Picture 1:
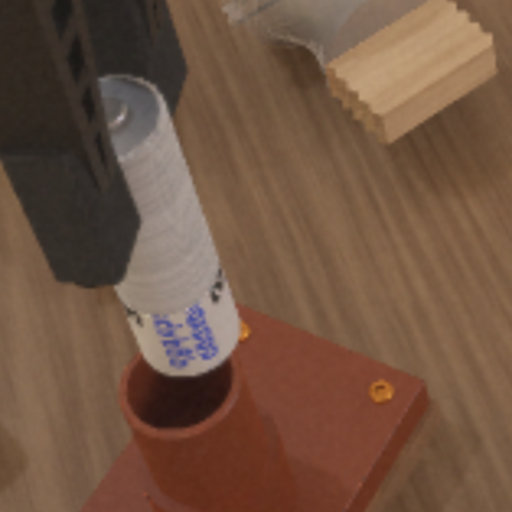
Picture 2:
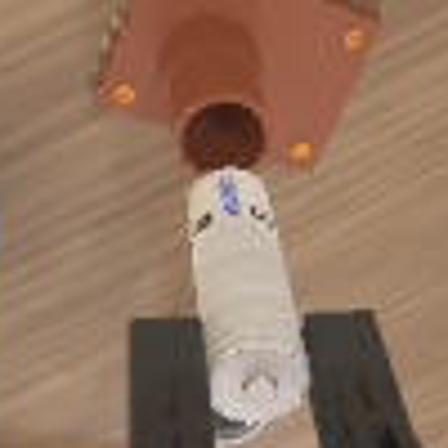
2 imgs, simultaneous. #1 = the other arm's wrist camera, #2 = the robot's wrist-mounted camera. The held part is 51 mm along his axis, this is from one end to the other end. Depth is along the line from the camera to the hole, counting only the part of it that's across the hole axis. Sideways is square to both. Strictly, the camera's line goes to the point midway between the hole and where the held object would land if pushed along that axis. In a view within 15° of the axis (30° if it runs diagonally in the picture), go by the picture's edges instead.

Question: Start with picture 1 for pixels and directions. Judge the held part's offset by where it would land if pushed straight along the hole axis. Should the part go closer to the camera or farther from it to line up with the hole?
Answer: Farther
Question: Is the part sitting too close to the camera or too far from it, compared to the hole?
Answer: Too close
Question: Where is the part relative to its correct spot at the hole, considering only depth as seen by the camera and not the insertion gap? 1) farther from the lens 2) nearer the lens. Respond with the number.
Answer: 2
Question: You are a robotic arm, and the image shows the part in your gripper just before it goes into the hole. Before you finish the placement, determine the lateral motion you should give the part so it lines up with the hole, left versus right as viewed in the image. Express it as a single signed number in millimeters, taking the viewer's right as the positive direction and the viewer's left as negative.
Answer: -4 mm
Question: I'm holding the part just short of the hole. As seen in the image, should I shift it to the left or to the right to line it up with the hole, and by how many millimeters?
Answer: To the left, 4 mm
